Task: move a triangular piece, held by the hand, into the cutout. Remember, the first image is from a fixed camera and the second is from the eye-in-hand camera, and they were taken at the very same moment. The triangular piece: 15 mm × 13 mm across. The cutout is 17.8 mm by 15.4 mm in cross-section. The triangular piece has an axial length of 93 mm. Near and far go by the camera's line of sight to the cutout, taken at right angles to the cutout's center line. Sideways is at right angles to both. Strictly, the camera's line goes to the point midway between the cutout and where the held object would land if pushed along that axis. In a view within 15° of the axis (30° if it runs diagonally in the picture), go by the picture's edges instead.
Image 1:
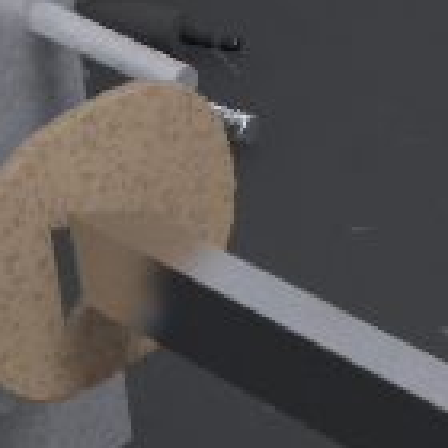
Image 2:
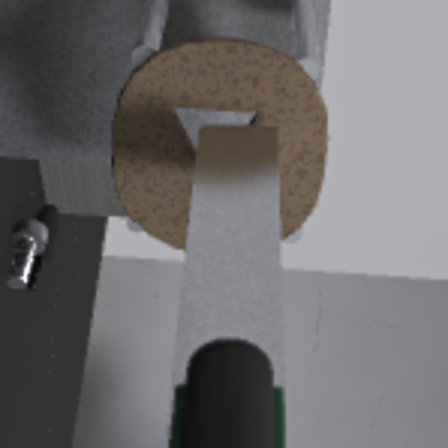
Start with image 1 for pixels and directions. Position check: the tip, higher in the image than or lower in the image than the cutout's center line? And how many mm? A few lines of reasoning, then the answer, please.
Tip at (96,241), cutout at (86,265)
Gap along the axis ≈ 3.0 mm
Pushed straight in, it lands at (82,233)
Its miss has a component of 26.7 px up in the image
Scale that way ≈ 7.36 px/mm
Offset = 26.7 / 7.36 = 3.6 mm
=> higher, 3.6 mm
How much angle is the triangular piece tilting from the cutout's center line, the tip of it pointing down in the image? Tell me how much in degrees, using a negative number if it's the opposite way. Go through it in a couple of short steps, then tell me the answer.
Tip at (96,241)
50 mm back along its center line: (349,373)
If it were straight, that would be at (346,376)
The difference has a component of 4.0 px up in the image
At about 8.16 px/mm, that's 4.0 / 8.16 = 0.5 mm
Its rear end leans asin(0.5 / 50) = 1° that way, so its tip points down in the image
=> +1
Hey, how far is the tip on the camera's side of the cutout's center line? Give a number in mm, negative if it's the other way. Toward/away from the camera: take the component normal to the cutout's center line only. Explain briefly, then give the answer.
Image 1: tip at (96,241), cutout at (86,265)
Image 2: tip at (238,143), cutout at (212,133)
Let g be the gap along the axis, d the offset away from image 1's camera, and s the offset downward in image 1
s ≈ -3.6 mm
In image 1 it looks -0.4 mm out along the axis: 0.72 g + 0.69 d = -0.4
In image 2 it looks 5.2 mm across the axis (right is positive): -0.73 d - 0.69 s = 5.2
Solving: g = 3.0 mm, d = -3.7 mm
=> +3.7
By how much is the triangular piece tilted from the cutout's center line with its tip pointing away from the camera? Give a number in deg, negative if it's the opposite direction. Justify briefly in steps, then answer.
If it were straight, the triangular piece would be seen about 46° from end-on
It's seen about 47° from end-on
Its rear end leans 47 - 46 = 1° away from the camera, so its tip points towards the camera
=> -1
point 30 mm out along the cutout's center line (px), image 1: (228,344)
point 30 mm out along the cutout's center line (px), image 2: (204,215)
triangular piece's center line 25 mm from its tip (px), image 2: (235,213)
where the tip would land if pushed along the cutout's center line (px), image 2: (238,136)
